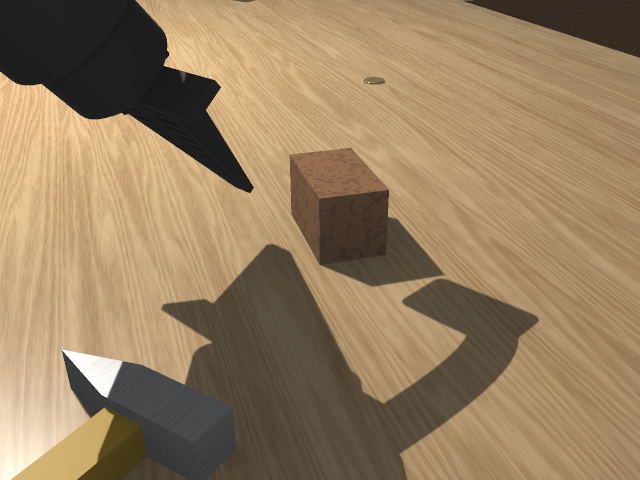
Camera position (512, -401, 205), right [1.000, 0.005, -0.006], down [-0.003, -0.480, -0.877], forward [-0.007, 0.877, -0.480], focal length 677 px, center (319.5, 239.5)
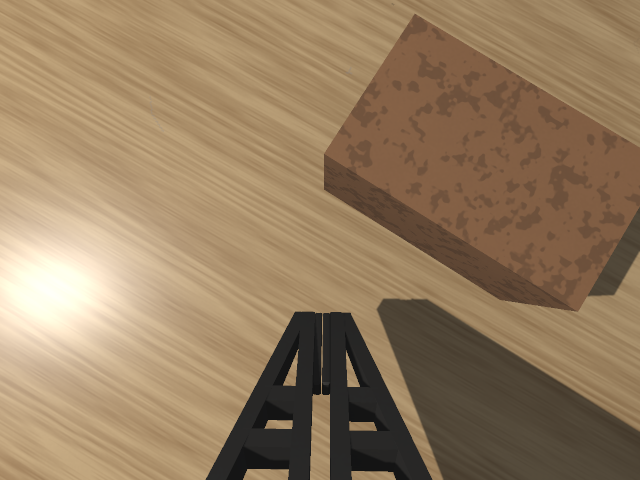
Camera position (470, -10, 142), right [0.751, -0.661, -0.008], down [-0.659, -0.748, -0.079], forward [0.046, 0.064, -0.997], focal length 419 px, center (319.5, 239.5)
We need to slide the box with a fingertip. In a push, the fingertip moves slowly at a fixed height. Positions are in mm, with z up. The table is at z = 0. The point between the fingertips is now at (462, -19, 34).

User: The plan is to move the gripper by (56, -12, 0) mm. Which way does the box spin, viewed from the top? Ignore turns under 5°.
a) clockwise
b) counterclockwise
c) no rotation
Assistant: b

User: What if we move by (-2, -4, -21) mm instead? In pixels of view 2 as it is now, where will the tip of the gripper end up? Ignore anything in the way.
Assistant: (327, 324)

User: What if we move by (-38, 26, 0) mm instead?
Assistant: (143, 340)

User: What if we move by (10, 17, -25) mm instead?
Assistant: (310, 249)

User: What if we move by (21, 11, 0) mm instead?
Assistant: (355, 232)
